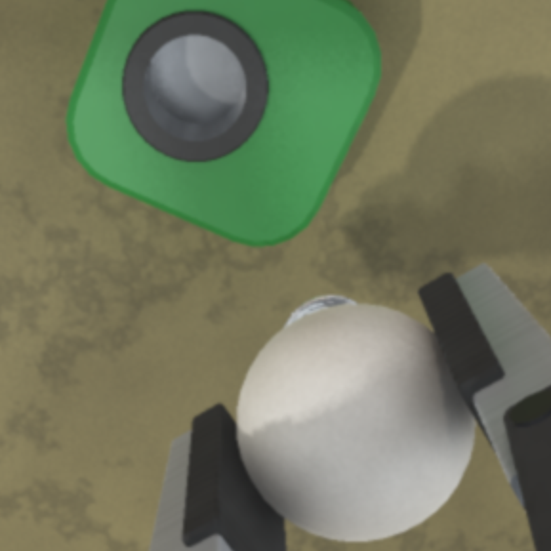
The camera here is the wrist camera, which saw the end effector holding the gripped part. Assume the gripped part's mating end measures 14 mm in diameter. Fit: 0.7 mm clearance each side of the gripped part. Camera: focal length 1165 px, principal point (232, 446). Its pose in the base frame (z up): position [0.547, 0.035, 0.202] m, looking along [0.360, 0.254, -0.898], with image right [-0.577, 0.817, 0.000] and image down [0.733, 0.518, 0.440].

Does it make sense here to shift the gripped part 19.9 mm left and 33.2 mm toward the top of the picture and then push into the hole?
Yes. It's already straight, so go ahead.

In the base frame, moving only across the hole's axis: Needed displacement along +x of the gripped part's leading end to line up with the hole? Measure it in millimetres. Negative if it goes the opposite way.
-15.6

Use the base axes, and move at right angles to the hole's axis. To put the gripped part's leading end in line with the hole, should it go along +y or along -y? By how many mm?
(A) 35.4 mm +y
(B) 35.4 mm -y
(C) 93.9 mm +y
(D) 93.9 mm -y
B

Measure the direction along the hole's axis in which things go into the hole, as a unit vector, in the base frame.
[0.00, 0.00, -1.00]

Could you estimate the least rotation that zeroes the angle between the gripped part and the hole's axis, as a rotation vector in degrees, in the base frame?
[1, 2, 0]
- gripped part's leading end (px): (328, 337)
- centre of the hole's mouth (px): (195, 89)
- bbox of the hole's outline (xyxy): [143, 35, 246, 141]
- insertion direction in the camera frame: [0.00, -0.44, 0.90]
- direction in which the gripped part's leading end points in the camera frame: [-0.03, -0.42, 0.91]

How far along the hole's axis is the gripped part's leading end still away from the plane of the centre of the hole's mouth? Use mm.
Hard to tell from nearly end-on: roughly 13 to 32 mm. A side view would help.
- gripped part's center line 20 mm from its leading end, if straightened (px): (339, 390)
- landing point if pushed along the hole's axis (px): (321, 301)
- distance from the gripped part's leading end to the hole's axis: 38.7 mm
